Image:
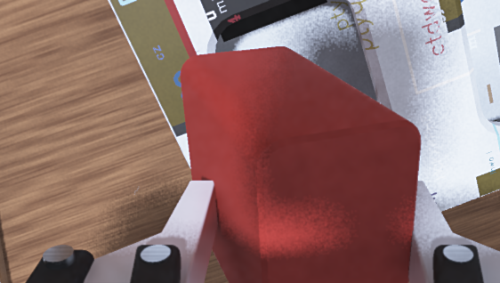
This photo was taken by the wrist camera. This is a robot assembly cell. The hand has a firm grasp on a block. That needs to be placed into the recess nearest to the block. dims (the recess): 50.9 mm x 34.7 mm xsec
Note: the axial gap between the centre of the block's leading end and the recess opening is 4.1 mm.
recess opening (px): (310, 108)
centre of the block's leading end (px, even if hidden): (244, 141)
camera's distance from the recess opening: 14.9 cm
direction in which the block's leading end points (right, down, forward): [-0.38, -0.44, 0.81]
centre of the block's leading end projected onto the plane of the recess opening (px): (243, 135)

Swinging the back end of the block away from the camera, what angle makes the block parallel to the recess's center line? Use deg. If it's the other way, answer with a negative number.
-4

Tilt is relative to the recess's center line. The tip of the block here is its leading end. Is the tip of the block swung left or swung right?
It's swung left.

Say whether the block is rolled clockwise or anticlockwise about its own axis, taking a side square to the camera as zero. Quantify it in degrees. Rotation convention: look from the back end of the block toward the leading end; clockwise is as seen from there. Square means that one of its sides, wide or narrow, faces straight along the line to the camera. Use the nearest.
34° clockwise

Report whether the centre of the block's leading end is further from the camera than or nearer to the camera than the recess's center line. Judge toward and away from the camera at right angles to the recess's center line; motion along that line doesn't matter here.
further

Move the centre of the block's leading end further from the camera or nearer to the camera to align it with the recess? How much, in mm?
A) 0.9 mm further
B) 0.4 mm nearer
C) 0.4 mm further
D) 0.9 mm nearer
D

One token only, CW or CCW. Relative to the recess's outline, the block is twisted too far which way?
CW

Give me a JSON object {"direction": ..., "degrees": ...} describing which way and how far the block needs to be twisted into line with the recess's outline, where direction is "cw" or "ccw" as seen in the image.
{"direction": "ccw", "degrees": 18}
